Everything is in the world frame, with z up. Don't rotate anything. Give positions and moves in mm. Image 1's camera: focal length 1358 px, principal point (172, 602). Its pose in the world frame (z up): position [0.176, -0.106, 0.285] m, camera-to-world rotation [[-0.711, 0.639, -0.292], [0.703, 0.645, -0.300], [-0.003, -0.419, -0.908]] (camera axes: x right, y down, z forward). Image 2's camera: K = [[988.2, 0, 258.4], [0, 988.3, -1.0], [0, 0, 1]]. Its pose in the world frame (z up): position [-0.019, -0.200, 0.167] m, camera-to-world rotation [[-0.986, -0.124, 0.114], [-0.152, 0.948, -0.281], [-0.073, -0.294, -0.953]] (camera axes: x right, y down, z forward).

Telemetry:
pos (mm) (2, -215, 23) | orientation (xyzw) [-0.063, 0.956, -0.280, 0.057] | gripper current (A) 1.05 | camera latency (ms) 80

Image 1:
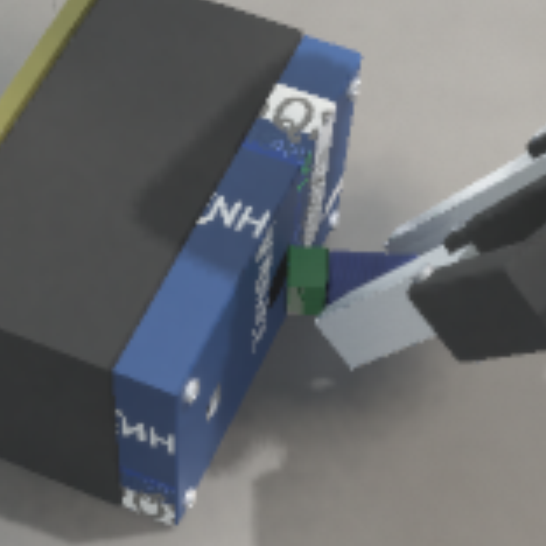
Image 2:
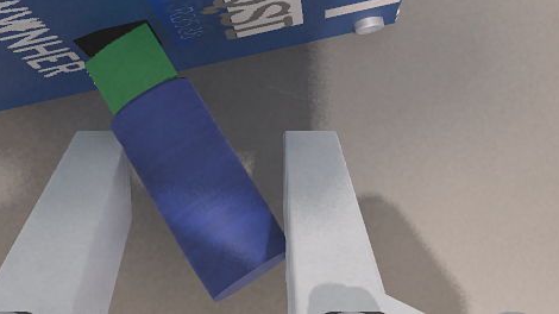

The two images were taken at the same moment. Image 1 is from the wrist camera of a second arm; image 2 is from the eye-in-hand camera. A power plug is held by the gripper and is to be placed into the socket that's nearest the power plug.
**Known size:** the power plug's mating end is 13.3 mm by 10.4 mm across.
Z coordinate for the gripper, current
23 mm
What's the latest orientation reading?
[-0.063, 0.956, -0.280, 0.057]
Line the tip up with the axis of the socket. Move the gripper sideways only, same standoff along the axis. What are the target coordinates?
(2, -215, 23)
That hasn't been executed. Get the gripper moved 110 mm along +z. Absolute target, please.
(2, -215, 133)
